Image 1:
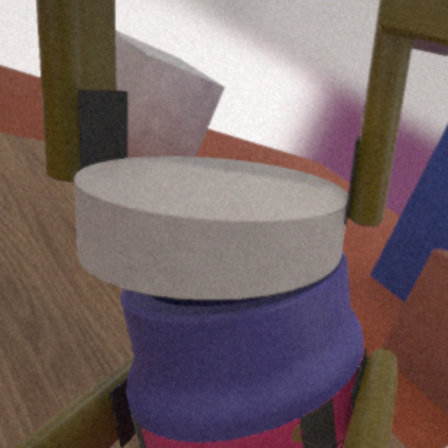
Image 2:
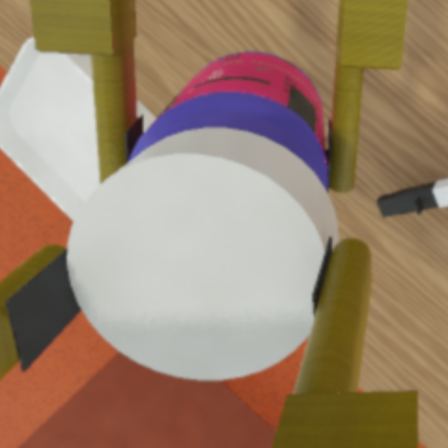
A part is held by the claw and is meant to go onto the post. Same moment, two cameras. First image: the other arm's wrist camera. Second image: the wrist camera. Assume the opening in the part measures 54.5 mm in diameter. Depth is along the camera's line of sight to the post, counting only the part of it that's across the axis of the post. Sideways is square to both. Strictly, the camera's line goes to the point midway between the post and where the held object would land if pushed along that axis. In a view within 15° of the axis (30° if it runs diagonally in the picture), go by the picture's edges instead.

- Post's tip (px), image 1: (244, 265)
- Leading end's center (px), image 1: (226, 245)
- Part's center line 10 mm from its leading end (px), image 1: (229, 208)
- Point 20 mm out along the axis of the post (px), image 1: (234, 192)
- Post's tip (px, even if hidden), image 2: (217, 226)
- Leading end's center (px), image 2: (225, 233)
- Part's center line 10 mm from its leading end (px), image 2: (210, 256)
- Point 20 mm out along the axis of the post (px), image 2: (202, 270)
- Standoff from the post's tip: 6.4 mm
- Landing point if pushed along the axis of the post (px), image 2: (229, 221)
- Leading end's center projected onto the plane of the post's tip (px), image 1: (230, 267)
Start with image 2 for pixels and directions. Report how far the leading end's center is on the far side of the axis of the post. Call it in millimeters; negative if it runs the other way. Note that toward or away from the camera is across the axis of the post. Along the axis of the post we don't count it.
-2.3
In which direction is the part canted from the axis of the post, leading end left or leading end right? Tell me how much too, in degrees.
10 deg right
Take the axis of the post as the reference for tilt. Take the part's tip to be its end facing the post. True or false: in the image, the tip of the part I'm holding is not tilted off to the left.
True
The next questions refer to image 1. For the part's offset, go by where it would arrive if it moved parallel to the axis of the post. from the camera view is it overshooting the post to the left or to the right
to the left
